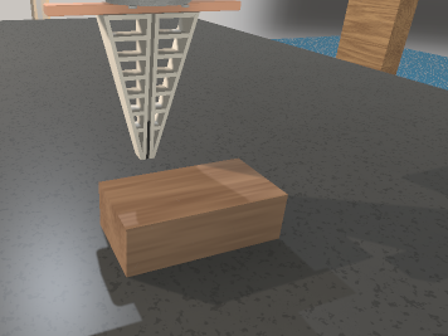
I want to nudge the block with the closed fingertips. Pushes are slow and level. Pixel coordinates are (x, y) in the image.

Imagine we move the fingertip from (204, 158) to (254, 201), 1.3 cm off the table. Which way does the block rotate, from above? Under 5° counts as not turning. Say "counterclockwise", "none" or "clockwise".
clockwise
